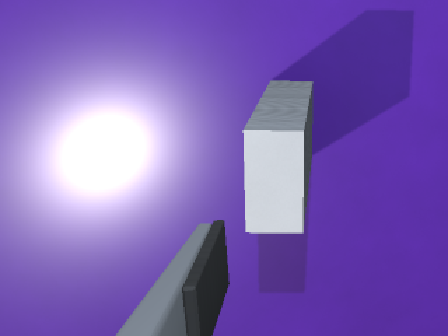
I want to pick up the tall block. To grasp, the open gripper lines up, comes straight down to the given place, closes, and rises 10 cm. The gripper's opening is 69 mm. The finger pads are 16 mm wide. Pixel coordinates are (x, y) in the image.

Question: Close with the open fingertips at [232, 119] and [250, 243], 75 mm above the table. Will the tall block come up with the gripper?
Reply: No
